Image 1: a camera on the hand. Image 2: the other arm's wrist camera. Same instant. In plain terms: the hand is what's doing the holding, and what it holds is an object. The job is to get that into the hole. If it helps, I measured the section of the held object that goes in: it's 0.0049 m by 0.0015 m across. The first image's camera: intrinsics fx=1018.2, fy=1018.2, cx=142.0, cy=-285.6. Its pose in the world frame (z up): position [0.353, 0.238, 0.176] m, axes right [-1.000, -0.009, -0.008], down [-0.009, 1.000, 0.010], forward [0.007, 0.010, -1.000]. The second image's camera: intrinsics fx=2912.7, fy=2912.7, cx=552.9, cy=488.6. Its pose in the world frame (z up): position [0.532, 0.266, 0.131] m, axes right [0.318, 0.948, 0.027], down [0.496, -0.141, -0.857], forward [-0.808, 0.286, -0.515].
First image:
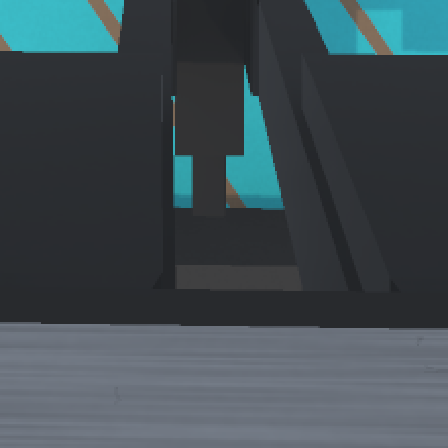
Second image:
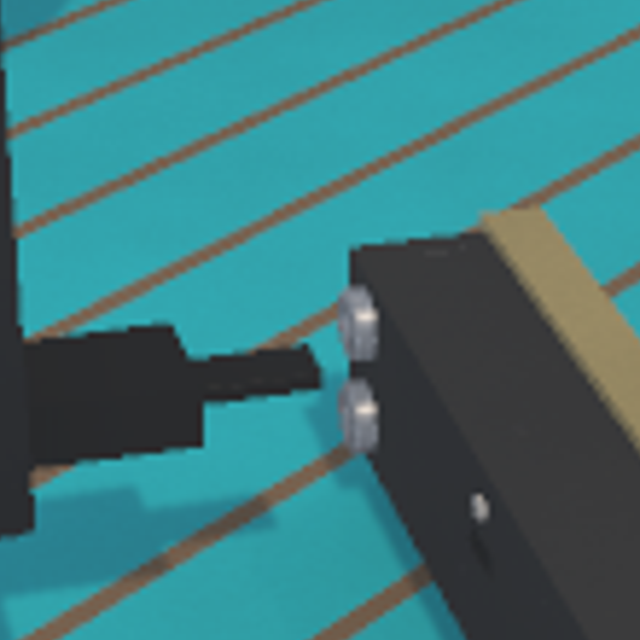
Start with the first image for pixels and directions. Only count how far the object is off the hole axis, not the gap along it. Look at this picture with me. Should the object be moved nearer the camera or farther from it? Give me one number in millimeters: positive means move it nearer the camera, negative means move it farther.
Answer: -9.5 mm
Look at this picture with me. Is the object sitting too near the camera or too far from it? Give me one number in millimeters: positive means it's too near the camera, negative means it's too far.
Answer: +9.5 mm
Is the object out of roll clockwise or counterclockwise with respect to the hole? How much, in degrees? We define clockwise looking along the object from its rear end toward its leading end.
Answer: 1° clockwise
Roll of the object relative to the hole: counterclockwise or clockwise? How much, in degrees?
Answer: 1° clockwise
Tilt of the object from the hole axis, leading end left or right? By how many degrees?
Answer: 0°
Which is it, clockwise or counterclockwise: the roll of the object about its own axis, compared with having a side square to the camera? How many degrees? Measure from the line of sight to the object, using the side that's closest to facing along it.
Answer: Can't tell exactly from this view: probably between 10° clockwise and 19° counterclockwise. A closer look or another angle would help.
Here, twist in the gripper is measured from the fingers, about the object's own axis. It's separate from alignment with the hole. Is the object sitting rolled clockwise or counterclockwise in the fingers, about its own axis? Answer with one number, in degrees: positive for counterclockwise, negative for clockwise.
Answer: 0
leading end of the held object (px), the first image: [208, 214]
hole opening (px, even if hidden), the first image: [116, 237]
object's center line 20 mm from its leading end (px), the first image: [209, 80]
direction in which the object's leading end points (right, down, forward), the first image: [0.00, 1.00, 0.01]
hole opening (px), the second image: [480, 551]
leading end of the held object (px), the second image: [316, 366]
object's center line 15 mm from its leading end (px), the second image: [120, 392]
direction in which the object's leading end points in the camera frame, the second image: [0.95, -0.14, 0.29]
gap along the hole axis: 8.9 mm
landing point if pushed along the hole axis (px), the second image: [428, 351]
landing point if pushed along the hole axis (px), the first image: [208, 273]
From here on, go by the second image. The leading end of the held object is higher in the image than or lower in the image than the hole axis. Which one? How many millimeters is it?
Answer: 15.6 mm higher
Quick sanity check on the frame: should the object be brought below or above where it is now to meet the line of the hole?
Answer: Below
